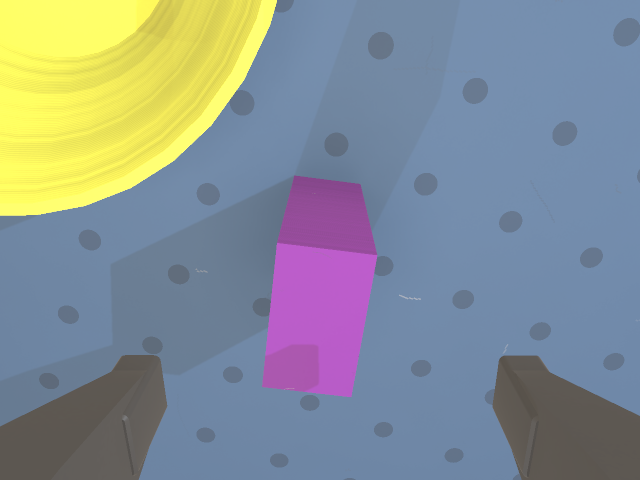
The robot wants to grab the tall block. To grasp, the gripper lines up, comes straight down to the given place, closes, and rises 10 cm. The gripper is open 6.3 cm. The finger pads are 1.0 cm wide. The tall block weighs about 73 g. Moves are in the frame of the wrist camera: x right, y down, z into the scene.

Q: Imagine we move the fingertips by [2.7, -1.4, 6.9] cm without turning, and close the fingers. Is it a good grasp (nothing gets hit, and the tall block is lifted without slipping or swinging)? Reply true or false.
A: false

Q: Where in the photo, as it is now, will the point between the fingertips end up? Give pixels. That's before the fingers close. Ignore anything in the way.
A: [408, 279]

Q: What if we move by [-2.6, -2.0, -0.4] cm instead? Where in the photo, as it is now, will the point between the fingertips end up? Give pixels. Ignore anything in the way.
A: [187, 280]

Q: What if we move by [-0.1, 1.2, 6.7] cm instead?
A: [322, 359]

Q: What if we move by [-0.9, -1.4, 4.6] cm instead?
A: [294, 288]

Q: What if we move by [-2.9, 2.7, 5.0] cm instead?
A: [227, 425]

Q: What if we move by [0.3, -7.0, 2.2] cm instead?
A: [338, 56]

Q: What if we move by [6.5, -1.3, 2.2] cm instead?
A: [604, 302]

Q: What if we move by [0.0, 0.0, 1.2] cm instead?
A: [327, 366]
